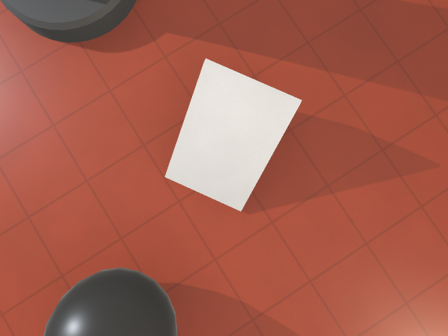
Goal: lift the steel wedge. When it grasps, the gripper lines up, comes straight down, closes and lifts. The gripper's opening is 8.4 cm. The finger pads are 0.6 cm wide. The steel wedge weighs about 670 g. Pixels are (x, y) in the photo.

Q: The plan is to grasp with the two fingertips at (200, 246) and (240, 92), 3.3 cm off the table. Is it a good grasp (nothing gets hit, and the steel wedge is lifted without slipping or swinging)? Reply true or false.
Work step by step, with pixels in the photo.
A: Way in: a finger hits the steel wedge at (249, 81).
Answer: false
